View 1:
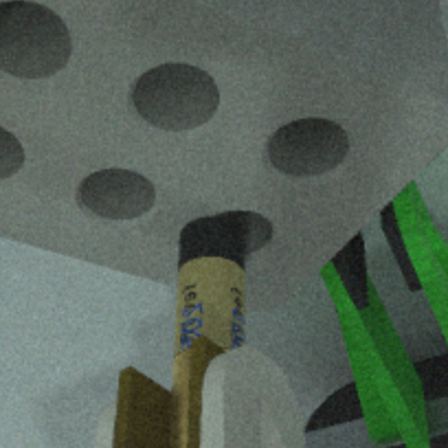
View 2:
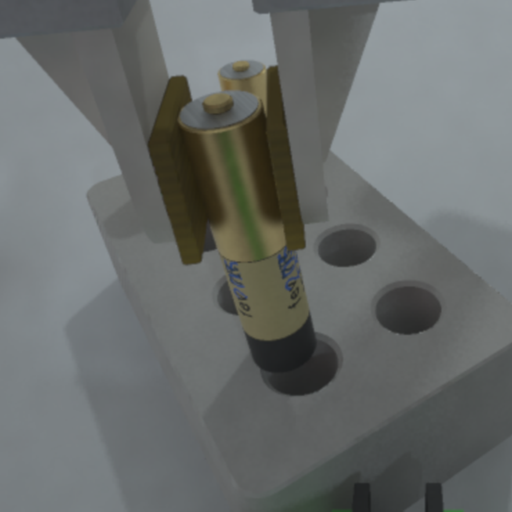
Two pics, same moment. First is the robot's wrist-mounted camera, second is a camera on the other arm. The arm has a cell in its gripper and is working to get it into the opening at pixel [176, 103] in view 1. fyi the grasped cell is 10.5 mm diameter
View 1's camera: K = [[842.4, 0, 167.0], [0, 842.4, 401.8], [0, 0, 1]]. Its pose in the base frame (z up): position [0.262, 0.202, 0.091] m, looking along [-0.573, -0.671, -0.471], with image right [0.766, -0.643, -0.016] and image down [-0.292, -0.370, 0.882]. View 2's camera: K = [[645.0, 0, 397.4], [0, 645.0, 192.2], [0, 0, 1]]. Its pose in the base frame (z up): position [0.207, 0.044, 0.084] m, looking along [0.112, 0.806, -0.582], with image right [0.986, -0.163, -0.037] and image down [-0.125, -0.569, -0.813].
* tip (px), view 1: (212, 235)
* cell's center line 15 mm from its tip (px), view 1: (210, 315)
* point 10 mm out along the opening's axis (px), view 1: (175, 159)
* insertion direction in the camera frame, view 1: [0.02, -0.88, 0.47]
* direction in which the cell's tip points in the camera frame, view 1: [0.05, -0.89, 0.45]
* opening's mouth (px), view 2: (346, 244)
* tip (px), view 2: (284, 348)
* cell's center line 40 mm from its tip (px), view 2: (227, 136)
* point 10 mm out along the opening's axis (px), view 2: (342, 203)
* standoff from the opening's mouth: 0.3 mm
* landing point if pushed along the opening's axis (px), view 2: (285, 349)
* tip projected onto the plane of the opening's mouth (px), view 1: (212, 234)

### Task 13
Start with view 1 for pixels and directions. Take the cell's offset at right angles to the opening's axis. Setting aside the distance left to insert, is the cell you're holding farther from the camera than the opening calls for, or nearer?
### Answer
Farther

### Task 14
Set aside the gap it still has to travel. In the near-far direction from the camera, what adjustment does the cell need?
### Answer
Move it nearer the camera.

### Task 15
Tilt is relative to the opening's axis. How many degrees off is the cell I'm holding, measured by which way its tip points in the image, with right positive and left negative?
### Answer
1.9°

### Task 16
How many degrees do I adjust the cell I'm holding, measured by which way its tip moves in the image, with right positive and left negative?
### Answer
-1.9°

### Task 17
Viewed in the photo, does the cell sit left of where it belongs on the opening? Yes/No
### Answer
No

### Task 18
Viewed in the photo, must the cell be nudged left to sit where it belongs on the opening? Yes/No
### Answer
Yes

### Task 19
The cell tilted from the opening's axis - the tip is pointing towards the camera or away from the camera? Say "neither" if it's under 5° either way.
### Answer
neither

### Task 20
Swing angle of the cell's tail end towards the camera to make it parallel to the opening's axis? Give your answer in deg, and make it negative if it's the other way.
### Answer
+1.5

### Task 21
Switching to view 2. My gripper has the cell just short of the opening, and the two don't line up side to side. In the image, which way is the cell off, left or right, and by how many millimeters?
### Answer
Left, 13.5 mm

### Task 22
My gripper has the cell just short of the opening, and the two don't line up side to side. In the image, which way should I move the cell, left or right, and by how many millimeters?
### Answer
Right, 13.5 mm

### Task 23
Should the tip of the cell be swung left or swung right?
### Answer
It should be swung left.

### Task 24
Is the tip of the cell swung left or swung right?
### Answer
It's swung right.
